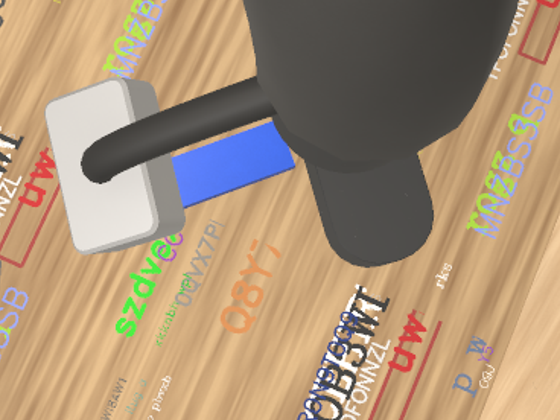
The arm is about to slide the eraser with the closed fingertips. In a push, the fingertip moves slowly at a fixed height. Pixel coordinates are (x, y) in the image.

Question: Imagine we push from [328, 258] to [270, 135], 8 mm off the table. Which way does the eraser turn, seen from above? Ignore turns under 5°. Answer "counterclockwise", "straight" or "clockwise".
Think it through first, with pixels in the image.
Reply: In the image, it goes mostly up.
The center of mass is at [228, 165].
The push's line passes right of the center of mass.
Pushing up, right of the center of mass, turns it counterclockwise.
Answer: counterclockwise
